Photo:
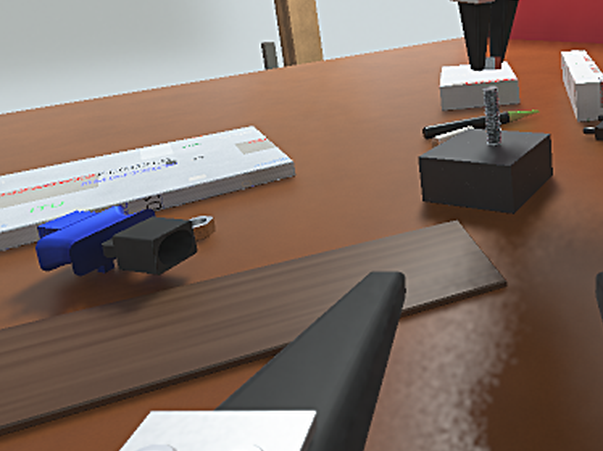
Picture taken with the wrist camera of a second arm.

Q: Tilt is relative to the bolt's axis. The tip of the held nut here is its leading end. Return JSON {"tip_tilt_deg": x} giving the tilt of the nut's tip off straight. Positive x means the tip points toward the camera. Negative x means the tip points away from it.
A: {"tip_tilt_deg": 10}
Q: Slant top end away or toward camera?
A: toward
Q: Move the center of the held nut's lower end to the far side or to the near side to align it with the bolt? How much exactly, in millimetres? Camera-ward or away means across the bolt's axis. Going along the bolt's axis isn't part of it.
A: Can't tell exactly from this view: probably between 32 mm to the near side and 14 mm to the near side. I'd look again from closer, or from another side.
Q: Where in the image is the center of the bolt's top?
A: (490, 87)
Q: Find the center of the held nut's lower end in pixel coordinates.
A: (487, 70)
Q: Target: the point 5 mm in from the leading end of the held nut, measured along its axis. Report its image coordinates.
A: (487, 60)
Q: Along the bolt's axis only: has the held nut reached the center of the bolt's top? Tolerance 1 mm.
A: no
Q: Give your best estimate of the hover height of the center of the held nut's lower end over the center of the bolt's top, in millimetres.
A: 7 mm
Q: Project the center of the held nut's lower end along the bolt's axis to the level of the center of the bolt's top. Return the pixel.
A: (488, 81)
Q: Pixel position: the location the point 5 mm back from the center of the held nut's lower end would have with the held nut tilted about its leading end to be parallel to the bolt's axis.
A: (487, 61)
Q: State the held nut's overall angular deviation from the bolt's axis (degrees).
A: 10°
